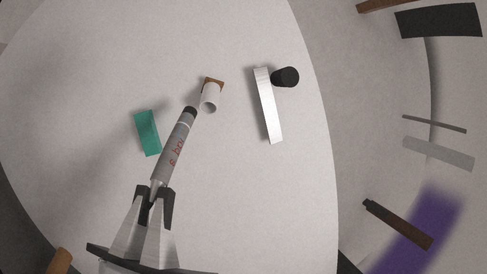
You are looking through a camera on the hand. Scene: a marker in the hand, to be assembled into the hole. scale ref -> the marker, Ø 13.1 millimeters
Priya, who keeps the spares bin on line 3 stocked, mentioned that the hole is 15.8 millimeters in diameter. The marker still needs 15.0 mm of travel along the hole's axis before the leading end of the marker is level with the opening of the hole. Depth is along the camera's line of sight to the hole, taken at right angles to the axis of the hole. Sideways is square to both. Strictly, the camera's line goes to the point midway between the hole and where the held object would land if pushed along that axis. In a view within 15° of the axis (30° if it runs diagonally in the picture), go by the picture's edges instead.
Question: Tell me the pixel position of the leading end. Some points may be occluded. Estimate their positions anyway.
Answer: (190, 110)

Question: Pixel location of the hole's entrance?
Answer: (208, 108)

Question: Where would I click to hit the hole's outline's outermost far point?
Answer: (206, 113)

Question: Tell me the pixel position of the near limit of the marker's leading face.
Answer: (191, 106)

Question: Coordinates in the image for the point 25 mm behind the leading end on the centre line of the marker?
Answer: (180, 131)

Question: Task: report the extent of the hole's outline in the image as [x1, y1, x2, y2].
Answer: [200, 102, 215, 113]

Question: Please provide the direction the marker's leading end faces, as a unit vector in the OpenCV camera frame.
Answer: [0.13, -0.75, 0.64]

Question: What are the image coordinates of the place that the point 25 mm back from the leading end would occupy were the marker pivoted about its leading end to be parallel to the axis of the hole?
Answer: (185, 132)

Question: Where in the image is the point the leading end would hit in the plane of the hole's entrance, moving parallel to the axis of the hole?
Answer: (194, 99)

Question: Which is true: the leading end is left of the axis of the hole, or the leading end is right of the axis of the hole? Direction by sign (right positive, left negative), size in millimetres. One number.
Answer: -15.4

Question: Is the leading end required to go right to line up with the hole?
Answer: yes

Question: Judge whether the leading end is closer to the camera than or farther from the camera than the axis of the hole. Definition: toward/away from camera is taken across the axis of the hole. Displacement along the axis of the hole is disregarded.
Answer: closer

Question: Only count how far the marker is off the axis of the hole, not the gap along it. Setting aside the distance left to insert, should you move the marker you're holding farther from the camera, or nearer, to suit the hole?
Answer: Farther

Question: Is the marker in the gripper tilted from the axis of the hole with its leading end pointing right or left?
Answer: right

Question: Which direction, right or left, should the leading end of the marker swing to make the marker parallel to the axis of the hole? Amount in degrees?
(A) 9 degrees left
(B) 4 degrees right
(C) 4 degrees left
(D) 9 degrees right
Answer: A
